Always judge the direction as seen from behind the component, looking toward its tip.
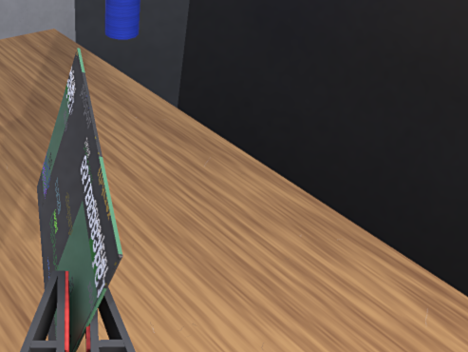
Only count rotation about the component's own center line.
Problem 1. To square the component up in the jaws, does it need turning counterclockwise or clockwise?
Counterclockwise
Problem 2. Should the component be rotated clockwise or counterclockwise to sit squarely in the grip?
Counterclockwise
